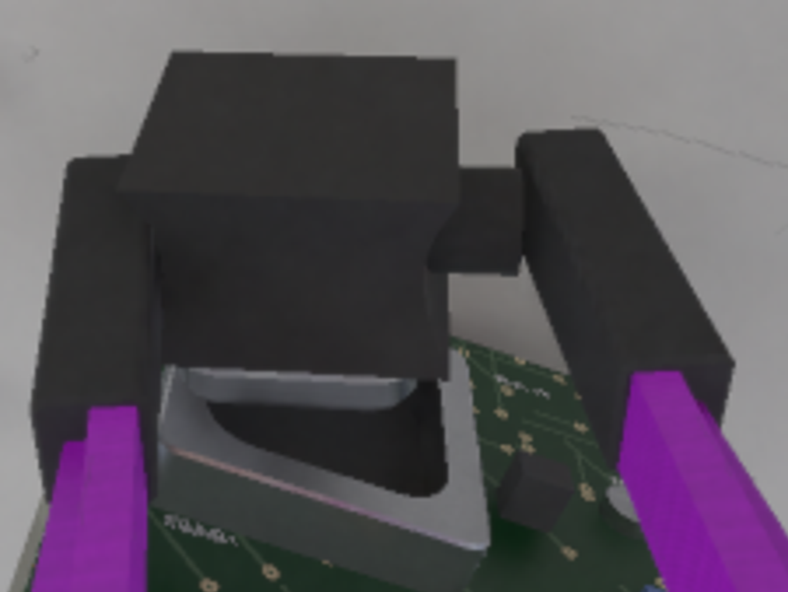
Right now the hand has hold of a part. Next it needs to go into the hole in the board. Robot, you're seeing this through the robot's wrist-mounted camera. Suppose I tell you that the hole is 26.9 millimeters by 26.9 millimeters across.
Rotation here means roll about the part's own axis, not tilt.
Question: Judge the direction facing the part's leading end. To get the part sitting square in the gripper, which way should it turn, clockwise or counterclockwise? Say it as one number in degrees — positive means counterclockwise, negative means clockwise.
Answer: -10
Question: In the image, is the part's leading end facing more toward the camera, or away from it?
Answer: Away
